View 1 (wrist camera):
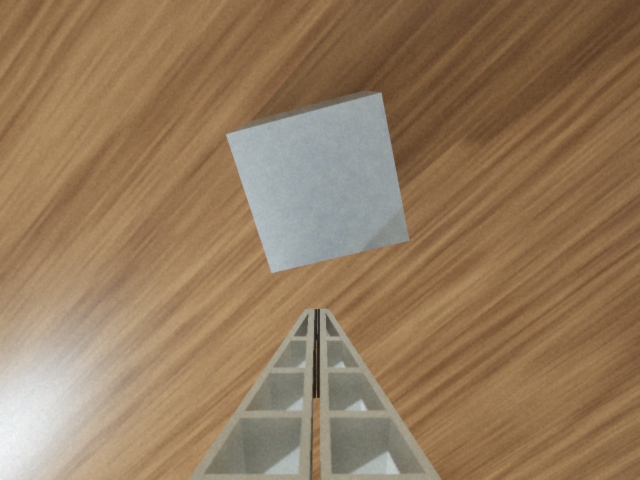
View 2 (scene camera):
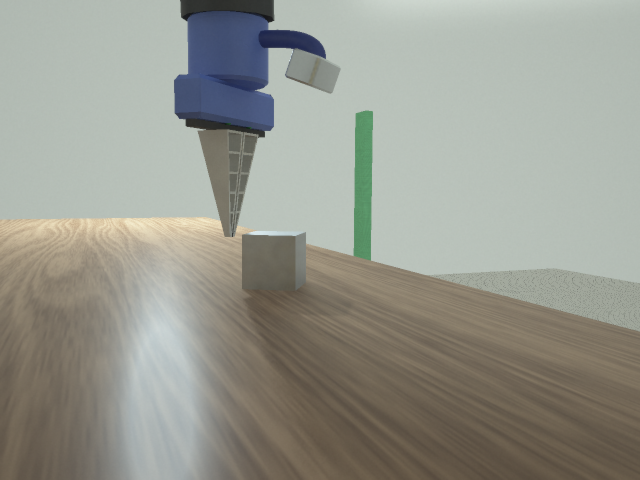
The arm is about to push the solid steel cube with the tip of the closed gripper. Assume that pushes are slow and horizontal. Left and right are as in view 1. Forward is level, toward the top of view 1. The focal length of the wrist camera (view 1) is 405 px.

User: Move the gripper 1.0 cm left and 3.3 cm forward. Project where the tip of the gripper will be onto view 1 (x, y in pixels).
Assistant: (284, 226)

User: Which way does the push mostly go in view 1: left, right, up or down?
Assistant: up

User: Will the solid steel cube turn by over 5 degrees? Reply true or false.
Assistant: true
